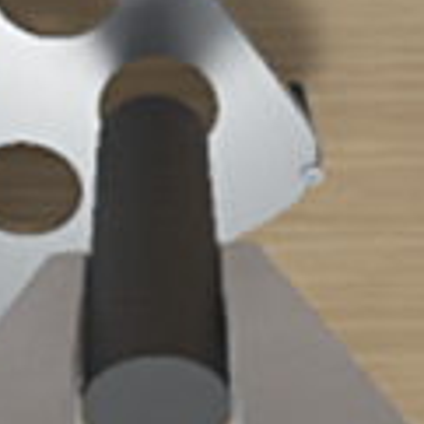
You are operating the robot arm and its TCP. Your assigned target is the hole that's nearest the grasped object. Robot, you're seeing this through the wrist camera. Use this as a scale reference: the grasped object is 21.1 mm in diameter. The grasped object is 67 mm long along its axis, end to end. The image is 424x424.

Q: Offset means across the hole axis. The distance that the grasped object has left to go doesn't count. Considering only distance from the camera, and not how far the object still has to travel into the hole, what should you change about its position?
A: Move it closer to the camera
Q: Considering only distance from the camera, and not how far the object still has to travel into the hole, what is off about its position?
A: It is too far from the camera
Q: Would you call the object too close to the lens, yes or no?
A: No
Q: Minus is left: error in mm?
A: -1.2 mm
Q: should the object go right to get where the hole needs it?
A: yes
